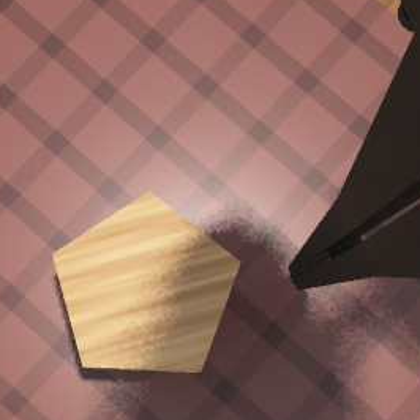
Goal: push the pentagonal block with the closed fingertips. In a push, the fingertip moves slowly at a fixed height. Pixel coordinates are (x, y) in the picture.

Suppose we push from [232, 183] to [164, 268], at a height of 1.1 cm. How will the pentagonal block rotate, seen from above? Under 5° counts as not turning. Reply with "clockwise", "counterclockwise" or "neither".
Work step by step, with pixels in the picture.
In the picture, it goes mostly down.
The center of mass is at [145, 293].
The push's line passes through the center of mass.
Pushing down, through the center of mass, slides it with almost no turn.
Answer: neither
